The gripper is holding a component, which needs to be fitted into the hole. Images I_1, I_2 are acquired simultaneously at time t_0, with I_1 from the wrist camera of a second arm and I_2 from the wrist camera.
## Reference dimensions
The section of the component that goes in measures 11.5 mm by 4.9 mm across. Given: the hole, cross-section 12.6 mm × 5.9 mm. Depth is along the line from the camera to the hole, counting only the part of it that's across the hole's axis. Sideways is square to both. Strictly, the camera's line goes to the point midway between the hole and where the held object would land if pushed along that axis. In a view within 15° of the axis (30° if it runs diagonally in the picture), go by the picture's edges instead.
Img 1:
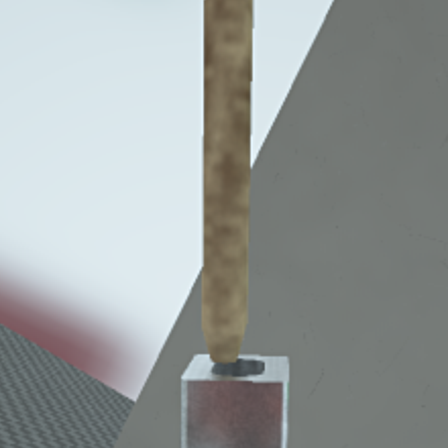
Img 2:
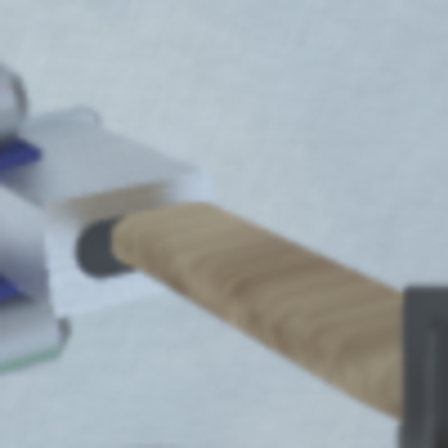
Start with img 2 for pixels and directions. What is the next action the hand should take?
Shift the component 0.002 m toward the bottom of the picture. Then slide it straight in.
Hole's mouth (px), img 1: (238, 367)
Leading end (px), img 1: (224, 358)
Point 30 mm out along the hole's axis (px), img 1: (243, 89)
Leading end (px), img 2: (151, 224)
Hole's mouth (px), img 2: (134, 243)
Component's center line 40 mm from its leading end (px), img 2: (336, 321)
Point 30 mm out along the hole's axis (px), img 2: (261, 315)
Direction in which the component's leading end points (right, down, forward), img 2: [-0.40, -0.08, 0.91]
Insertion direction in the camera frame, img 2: [-0.40, -0.08, 0.91]
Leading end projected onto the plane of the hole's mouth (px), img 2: (149, 222)
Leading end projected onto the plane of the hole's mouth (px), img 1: (224, 364)
